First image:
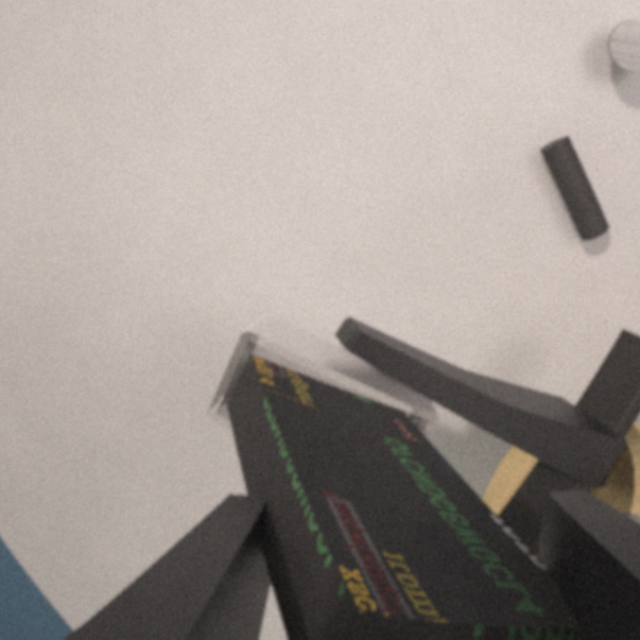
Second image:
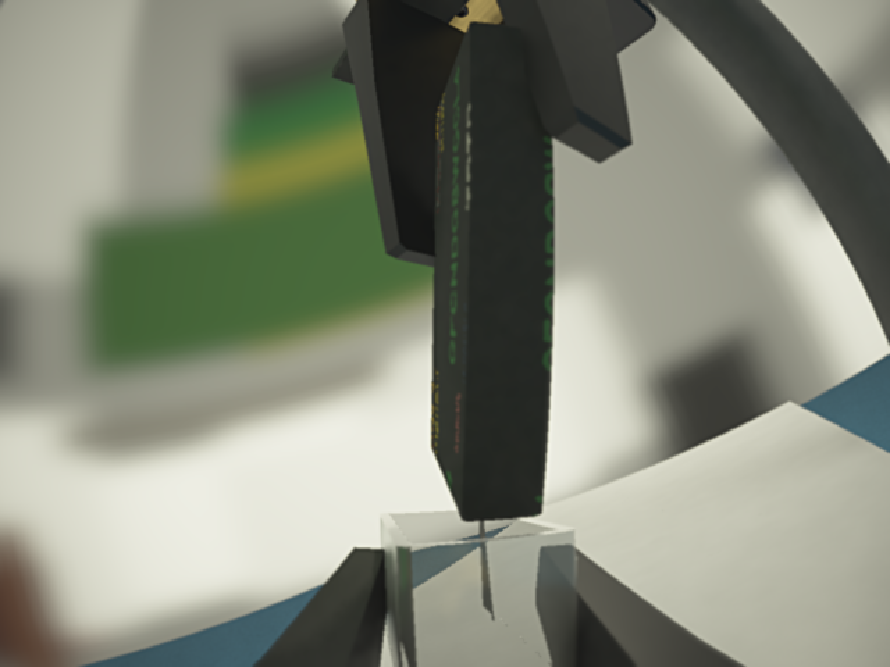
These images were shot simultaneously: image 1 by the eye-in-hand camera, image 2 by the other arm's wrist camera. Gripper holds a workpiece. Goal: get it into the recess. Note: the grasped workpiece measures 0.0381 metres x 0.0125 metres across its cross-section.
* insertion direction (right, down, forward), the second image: [0.04, 0.95, -0.30]
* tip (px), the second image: (475, 479)
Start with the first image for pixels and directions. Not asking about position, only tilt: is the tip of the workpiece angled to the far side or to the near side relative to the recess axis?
near side
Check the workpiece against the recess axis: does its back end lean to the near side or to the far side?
far side
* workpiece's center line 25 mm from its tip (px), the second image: (480, 346)
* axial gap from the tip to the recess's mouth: 7.4 mm
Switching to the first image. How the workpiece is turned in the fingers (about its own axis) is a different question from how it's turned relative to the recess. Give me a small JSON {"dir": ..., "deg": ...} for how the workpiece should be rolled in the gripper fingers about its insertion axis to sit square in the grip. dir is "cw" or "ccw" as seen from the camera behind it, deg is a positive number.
{"dir": "ccw", "deg": 27}
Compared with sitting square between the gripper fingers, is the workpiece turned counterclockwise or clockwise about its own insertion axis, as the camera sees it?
Clockwise
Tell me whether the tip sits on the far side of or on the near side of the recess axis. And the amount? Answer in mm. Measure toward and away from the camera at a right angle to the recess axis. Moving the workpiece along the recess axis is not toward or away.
near side, 5.3 mm
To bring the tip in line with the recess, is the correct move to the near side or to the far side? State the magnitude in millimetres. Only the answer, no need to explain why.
far side, 5.3 mm
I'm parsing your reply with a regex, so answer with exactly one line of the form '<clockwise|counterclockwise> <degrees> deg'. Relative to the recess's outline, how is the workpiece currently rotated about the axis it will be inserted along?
clockwise 2 deg
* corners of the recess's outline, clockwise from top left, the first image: (248, 340), (429, 420), (392, 491), (215, 414)
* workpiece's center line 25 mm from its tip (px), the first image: (348, 462)
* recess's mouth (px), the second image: (454, 521)
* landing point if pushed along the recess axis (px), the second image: (477, 518)
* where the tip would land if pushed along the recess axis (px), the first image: (319, 397)
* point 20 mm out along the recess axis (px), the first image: (313, 451)
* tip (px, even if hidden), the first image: (316, 406)
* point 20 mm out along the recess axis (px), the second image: (448, 412)
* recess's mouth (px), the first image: (321, 419)
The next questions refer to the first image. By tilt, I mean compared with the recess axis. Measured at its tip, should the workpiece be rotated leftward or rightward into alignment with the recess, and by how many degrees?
Rightward, 20°
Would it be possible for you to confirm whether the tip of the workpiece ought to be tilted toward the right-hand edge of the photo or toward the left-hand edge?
It ought to be tilted toward the right-hand edge.
